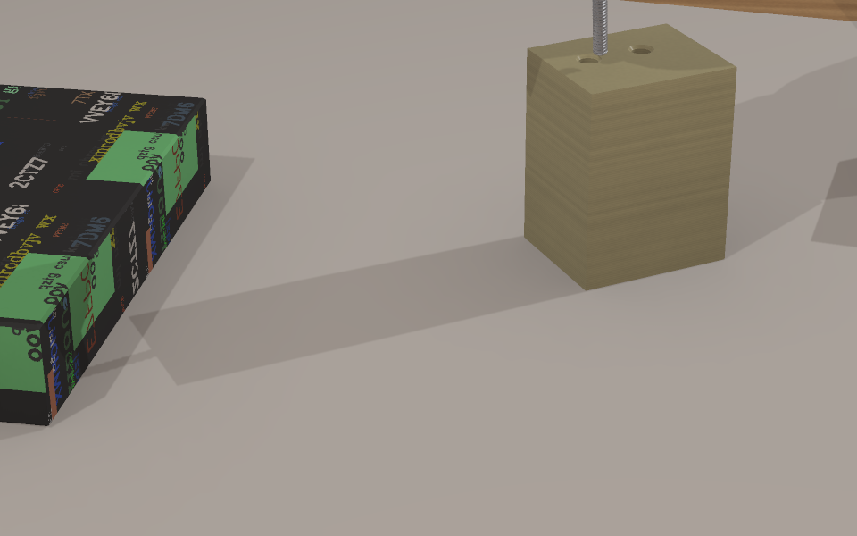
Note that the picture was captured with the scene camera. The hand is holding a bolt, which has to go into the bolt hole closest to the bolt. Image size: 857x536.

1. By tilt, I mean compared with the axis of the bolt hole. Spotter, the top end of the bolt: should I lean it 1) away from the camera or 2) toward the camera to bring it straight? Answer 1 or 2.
1
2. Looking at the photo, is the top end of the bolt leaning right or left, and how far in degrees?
Left, 2°
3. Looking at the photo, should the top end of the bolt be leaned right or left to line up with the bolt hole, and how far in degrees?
Right, 2°
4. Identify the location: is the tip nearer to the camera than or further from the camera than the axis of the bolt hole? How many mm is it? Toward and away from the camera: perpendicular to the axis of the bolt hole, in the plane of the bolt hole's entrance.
3.2 mm nearer
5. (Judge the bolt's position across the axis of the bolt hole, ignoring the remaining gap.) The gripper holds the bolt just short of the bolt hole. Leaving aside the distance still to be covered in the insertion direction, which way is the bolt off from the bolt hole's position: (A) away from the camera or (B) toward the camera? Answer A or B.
B
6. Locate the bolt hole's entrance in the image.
[588, 58]
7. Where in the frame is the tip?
[600, 51]
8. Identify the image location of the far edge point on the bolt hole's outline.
[588, 55]
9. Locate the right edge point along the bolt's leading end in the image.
[607, 51]
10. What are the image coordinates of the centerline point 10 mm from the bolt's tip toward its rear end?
[600, 11]
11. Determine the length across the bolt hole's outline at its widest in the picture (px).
20
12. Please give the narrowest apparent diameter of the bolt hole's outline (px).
7
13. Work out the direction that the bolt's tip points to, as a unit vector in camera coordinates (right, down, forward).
[0.06, 0.71, 0.71]
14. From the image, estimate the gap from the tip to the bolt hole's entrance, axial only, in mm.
2.8
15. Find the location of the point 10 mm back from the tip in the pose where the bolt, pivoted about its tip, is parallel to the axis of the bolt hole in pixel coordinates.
[601, 3]
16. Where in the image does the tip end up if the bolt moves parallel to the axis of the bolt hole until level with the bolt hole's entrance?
[599, 64]
